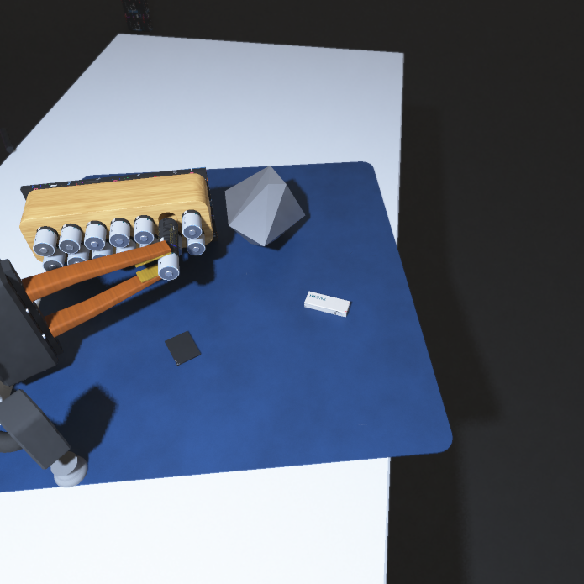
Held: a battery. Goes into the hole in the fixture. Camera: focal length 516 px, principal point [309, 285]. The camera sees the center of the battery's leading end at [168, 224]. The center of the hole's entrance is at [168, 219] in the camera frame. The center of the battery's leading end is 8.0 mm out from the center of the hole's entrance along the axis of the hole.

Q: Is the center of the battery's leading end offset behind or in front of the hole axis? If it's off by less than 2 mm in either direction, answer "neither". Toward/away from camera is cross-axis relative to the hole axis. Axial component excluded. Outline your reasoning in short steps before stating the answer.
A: Tip at [168, 224], hole at [168, 219]
Gap along the axis ≈ 8.0 mm
Pushed straight in, it lands at [168, 219]
Its miss has a component of 0.1 px toward the viewer
Scale that way ≈ 0.78 px/mm
Offset = 0.1 / 0.78 = 0.1 mm
Answer: neither
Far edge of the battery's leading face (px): [168, 231]
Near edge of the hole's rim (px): [168, 212]
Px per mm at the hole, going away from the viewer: 0.8
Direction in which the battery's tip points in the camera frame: [-0.18, -0.74, 0.65]
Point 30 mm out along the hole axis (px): [168, 240]
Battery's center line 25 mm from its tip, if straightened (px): [168, 242]
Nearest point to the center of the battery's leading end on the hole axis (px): [168, 225]
